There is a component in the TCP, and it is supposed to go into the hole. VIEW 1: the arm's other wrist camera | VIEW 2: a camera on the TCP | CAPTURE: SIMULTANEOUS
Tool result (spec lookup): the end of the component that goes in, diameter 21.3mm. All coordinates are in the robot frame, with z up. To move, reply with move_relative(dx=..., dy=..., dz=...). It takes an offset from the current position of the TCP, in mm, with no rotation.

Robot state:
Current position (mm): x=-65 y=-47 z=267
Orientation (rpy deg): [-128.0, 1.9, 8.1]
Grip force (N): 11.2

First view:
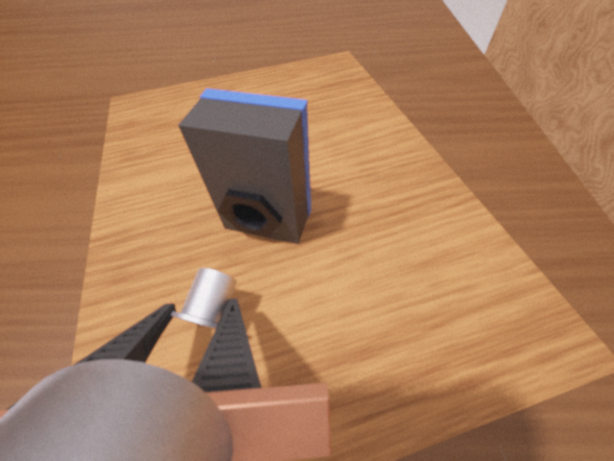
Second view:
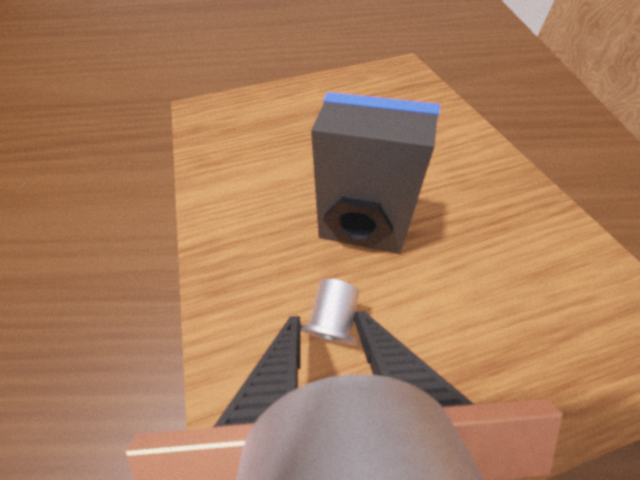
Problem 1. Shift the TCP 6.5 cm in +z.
move_relative(dx=0, dy=0, dz=65)
